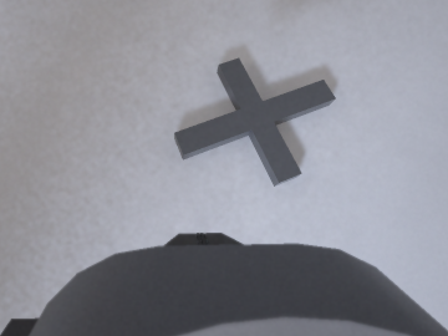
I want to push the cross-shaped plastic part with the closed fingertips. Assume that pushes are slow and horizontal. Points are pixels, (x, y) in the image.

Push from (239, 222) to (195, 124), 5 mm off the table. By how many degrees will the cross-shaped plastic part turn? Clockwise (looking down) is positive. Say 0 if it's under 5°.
19
